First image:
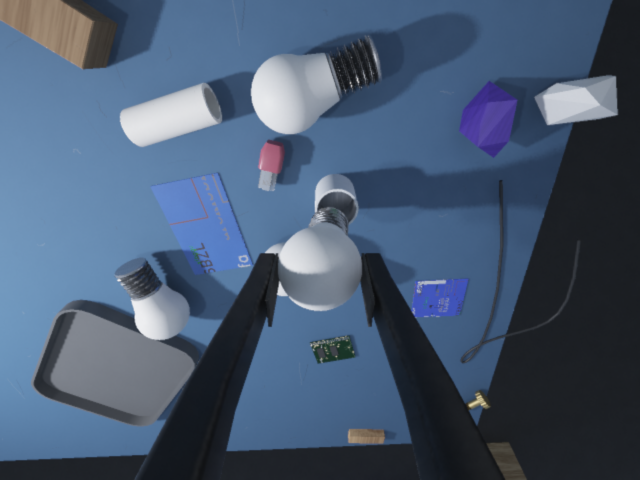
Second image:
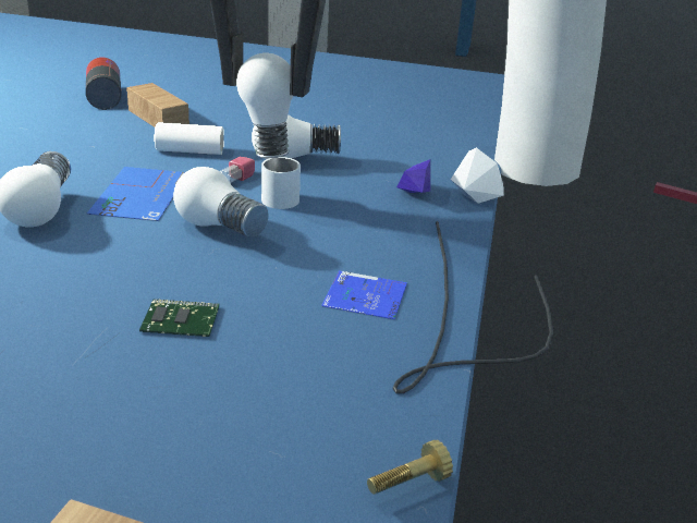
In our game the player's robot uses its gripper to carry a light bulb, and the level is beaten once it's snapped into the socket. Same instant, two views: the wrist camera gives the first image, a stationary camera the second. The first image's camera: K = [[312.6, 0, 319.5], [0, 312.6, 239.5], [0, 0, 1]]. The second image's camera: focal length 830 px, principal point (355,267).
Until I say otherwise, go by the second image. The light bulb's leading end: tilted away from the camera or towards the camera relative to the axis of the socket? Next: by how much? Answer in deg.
Towards, 5 deg

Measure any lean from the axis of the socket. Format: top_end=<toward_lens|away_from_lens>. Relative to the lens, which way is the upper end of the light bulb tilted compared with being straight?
top_end=away_from_lens

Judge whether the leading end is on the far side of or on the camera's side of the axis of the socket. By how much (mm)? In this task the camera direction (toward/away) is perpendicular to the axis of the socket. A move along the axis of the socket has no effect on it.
Camera's side, 3.4 mm

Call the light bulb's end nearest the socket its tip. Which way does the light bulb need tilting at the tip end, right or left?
Left

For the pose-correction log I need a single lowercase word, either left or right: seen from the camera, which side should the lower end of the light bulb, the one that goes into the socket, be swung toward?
left
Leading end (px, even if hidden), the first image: (329,224)
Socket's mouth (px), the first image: (336,209)
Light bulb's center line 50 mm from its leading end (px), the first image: (320,264)
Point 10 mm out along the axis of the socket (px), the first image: (337,216)
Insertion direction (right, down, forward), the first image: [0.00, -0.51, 0.86]
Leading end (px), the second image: (272,153)
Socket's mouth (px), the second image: (281,165)
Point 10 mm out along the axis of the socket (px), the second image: (281,153)
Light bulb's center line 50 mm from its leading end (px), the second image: (266,88)
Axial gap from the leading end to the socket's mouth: 10.8 mm
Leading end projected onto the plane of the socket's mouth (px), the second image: (272,166)
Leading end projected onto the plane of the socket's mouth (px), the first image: (329,216)
